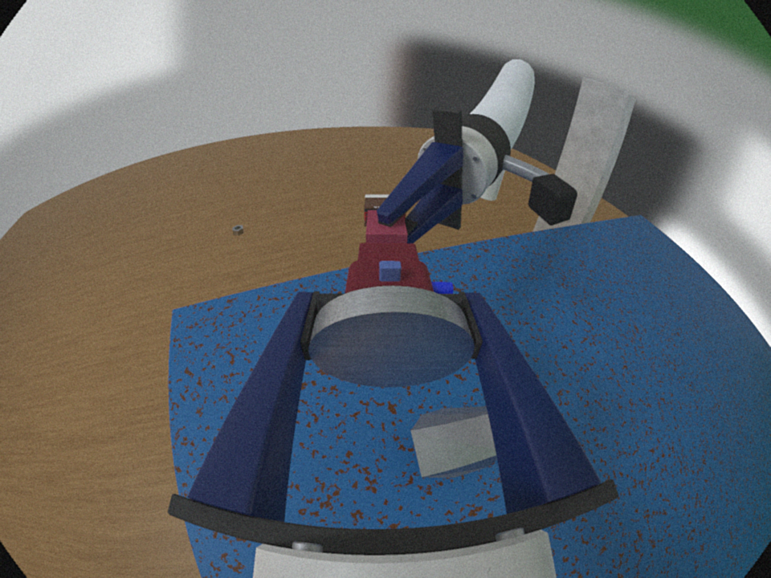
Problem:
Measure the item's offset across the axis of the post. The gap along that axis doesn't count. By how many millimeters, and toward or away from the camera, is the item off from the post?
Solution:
2.2 mm away from the camera.
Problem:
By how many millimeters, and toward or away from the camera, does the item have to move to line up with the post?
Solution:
2.2 mm toward the camera.
